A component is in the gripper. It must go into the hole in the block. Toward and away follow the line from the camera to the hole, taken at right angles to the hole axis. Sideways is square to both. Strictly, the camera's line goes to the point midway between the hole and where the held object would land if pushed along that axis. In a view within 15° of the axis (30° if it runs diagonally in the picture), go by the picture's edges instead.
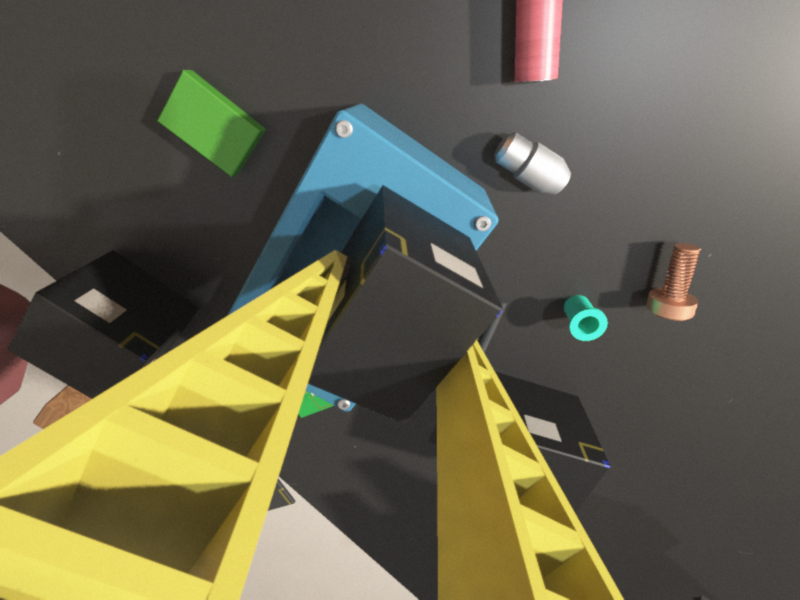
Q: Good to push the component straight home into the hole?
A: No. Swing the component's rear end 7° to the left, pivoting on its leading end. Move the component 22 mm to the left and 16 mm further from the camera. Then slide it straight in.
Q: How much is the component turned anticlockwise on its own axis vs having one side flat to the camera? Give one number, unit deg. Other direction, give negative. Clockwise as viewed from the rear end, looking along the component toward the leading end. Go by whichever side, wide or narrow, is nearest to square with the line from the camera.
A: -35
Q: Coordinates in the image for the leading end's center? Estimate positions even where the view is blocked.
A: (390, 265)
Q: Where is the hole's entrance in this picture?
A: (334, 275)
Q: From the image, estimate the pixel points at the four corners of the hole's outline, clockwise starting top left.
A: (323, 196), (409, 251), (344, 343), (264, 298)
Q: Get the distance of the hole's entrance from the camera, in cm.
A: 20.4 cm
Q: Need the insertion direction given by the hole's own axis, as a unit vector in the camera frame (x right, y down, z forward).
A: [0.06, -0.45, 0.89]
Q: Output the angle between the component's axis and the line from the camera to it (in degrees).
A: 26
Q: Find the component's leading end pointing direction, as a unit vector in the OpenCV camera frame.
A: [-0.05, -0.51, 0.86]
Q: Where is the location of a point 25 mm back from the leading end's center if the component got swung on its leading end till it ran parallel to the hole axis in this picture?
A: (385, 290)
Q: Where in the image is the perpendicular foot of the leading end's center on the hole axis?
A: (332, 279)
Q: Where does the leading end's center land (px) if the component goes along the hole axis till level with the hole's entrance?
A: (391, 261)
